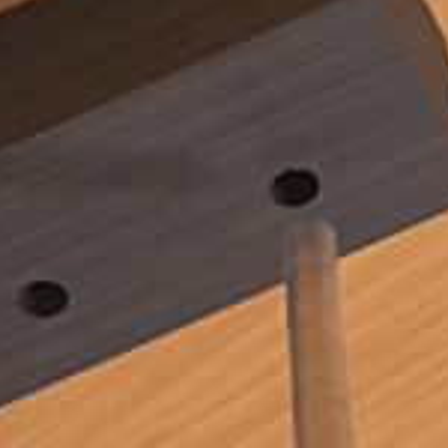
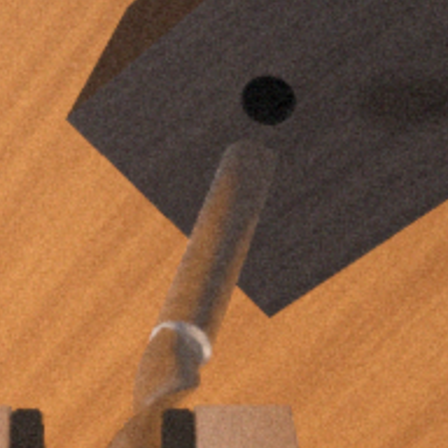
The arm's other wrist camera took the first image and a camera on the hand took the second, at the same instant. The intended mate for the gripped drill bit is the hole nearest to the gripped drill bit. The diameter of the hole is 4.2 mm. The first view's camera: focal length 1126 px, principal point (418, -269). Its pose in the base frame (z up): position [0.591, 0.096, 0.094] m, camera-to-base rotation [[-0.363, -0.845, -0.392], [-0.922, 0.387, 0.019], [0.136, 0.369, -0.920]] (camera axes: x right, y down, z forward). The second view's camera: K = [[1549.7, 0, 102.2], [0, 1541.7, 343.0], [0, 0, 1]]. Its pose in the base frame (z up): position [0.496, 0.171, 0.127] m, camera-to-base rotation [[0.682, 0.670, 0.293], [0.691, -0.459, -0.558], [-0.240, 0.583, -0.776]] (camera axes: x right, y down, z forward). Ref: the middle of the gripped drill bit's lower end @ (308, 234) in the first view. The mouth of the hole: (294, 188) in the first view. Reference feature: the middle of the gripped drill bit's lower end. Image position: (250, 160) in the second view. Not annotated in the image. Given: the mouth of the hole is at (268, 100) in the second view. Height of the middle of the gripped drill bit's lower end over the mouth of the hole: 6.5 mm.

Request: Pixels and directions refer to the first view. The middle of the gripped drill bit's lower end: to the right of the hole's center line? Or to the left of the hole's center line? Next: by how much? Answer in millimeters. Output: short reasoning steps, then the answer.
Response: Leading end at (308, 234), hole at (294, 188)
Gap along the axis ≈ 6.5 mm
Pushed straight in, it lands at (304, 173)
Its miss has a component of 10.6 px right
Scale that way ≈ 12.17 px/mm
Offset = 10.6 / 12.17 = 0.9 mm
=> 0.9 mm right

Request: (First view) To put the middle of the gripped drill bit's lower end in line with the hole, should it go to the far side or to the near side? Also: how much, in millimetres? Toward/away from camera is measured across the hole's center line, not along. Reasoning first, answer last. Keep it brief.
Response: The first view: leading end at (308, 234), hole at (294, 188)
The second view: leading end at (250, 160), hole at (268, 100)
Let g be the gap along the axis, d the offset away from the first view's camera, and s the offset to the right in the first view
s ≈ 0.9 mm
In the first view it looks 3.4 mm out along the axis: 0.69 g + 0.72 d = 3.4
In the second view it looks 4.6 mm out along the axis: 0.48 g - 0.71 d + 0.52 s = 4.6
Solving: g = 6.5 mm, d = -1.5 mm
=> 1.5 mm to the far side

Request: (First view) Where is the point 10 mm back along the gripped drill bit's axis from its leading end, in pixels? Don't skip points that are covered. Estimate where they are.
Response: (317, 347)

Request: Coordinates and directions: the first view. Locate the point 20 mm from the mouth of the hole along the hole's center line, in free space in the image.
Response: (305, 410)

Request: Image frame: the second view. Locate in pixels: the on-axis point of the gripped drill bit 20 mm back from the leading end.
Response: (192, 313)

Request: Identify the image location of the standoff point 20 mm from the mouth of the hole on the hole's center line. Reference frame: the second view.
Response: (221, 238)

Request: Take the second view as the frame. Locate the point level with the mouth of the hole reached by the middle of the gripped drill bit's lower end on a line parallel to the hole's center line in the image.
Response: (264, 119)

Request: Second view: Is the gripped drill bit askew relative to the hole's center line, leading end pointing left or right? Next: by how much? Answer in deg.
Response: 1 deg right

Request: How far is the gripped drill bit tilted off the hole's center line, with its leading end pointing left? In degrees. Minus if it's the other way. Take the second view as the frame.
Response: -1

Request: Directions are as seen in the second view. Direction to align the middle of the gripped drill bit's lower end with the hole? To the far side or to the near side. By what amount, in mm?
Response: 1.7 mm to the near side

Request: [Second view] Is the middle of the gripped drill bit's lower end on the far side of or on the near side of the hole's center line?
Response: far side
